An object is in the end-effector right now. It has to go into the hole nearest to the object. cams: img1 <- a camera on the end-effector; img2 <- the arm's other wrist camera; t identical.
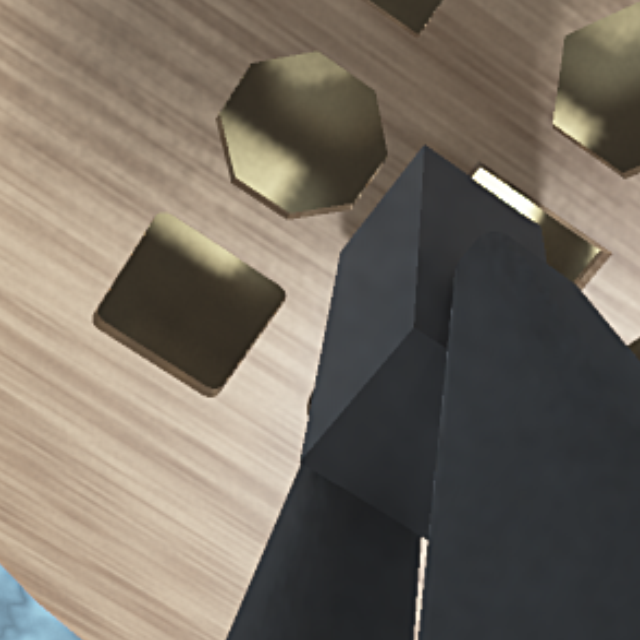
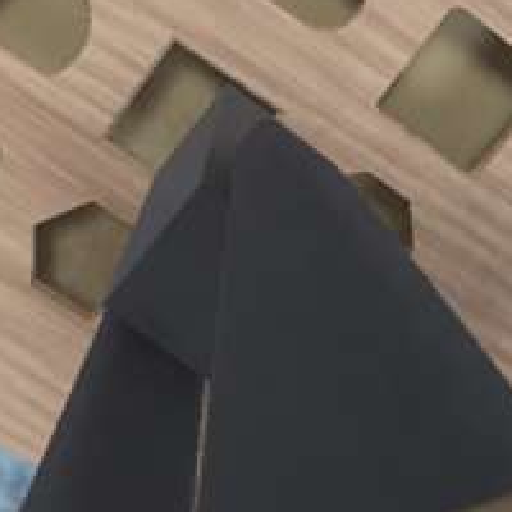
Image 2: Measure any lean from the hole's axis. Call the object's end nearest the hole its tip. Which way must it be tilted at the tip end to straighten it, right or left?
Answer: left
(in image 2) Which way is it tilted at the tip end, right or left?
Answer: right
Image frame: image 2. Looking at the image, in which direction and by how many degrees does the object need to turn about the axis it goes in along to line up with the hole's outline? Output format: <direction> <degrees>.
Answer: counterclockwise 2
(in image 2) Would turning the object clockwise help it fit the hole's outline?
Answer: No.
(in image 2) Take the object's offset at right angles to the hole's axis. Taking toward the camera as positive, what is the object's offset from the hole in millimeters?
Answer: -3.9 mm
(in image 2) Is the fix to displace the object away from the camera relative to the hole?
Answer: No
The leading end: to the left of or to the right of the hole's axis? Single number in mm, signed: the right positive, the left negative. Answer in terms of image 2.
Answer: 7.4
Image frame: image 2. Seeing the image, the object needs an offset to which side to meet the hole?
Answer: The left
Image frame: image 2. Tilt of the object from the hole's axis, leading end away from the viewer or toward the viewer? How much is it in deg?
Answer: 4° away
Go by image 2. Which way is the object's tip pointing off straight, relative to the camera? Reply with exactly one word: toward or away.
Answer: away
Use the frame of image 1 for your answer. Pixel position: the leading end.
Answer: [439, 239]
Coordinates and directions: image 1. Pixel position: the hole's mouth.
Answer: [496, 270]
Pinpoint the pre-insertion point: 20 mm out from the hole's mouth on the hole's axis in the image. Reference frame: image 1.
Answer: [497, 340]
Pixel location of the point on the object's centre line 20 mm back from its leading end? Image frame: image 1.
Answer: [437, 319]
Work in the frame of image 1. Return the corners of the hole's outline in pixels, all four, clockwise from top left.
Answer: [480, 169], [603, 254], [512, 364], [392, 285]
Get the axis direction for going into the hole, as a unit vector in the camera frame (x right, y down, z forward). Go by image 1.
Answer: [0.10, -0.39, 0.91]
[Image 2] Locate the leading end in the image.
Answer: [239, 164]
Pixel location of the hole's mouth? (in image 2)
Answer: [191, 127]
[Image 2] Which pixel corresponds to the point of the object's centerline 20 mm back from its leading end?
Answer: [230, 214]
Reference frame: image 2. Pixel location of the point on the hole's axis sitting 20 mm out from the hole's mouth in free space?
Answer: [180, 183]
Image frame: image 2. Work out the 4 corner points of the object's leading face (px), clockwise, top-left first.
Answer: [227, 82], [323, 155], [249, 242], [155, 173]
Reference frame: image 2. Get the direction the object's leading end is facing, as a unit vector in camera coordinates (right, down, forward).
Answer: [0.13, -0.32, 0.94]
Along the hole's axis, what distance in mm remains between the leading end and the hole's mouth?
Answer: 2.0 mm
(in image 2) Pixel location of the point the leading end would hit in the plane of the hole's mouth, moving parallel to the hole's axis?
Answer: [239, 159]
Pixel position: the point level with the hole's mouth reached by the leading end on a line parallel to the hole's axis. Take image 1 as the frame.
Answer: [440, 233]
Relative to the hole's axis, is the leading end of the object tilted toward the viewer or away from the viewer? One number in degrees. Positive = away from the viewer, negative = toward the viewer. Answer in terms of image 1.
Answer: -4
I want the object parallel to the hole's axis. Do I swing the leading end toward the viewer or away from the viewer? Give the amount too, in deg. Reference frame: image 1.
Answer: 4° away
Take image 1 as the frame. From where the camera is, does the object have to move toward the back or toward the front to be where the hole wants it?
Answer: back
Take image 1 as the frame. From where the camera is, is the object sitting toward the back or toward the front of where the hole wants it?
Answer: front
